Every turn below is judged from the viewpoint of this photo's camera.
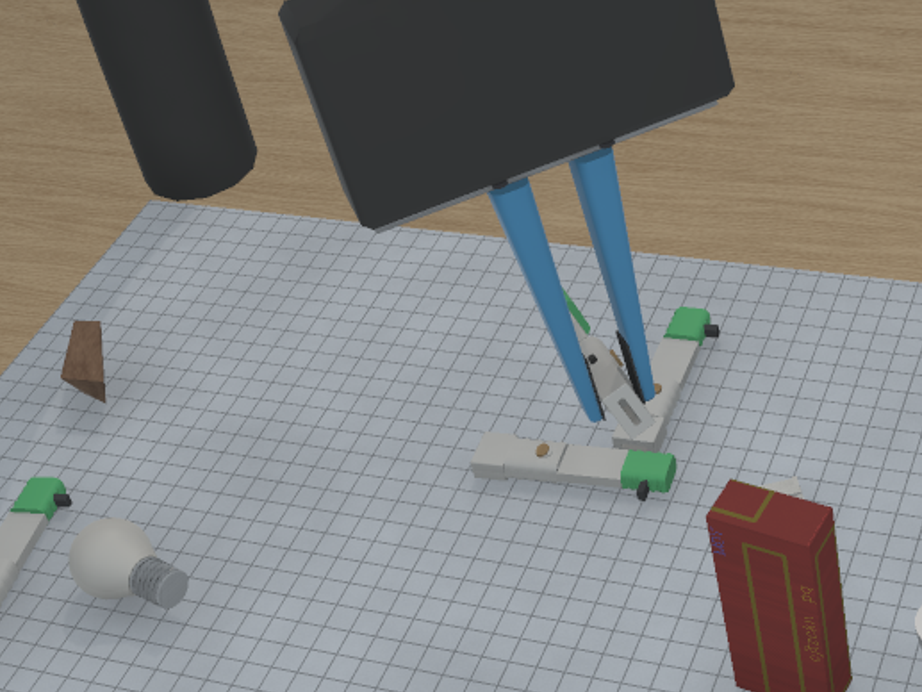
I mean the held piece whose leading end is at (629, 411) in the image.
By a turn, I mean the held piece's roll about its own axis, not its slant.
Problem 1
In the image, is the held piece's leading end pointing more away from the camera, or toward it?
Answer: Toward

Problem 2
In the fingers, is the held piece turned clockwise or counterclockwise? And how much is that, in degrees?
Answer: 17° counterclockwise
